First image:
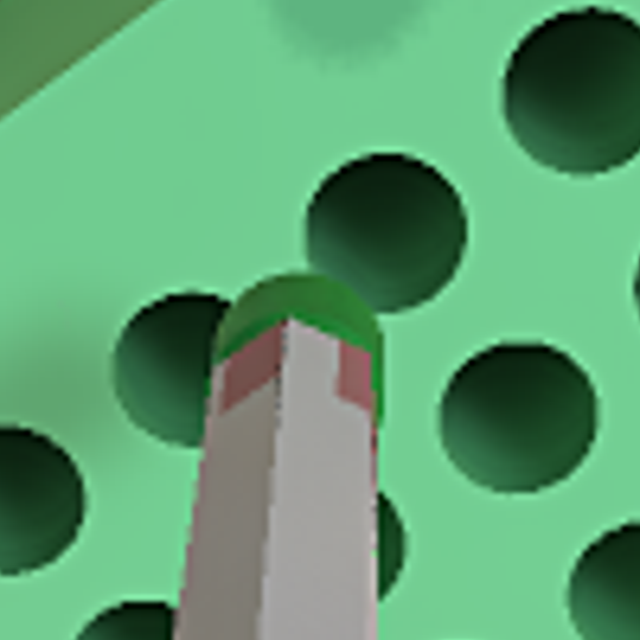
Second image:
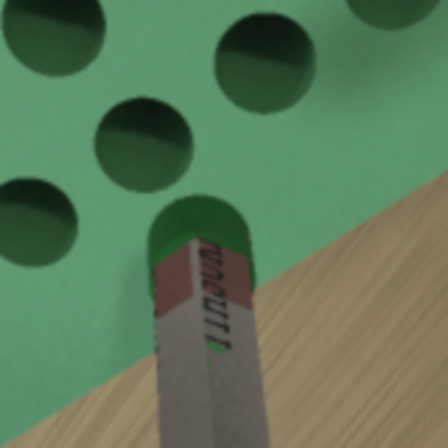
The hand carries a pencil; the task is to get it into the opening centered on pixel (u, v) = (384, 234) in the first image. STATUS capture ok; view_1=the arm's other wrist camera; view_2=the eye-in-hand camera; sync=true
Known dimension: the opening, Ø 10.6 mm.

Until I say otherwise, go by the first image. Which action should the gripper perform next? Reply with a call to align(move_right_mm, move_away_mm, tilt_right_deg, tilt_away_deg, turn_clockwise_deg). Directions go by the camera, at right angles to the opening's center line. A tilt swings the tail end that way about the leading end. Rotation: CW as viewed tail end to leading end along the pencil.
align(5.9, 0.0, 2, 0, 0)
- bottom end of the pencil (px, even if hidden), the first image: (299, 350)
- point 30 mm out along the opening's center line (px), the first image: (407, 379)
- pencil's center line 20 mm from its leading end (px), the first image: (291, 466)
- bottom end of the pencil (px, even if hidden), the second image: (198, 239)
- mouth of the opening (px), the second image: (144, 146)
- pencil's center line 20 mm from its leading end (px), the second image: (207, 344)
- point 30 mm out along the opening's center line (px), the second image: (134, 283)
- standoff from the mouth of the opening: 22 mm
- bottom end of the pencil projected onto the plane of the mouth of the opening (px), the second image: (199, 140)
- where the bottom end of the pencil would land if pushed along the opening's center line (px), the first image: (293, 245)
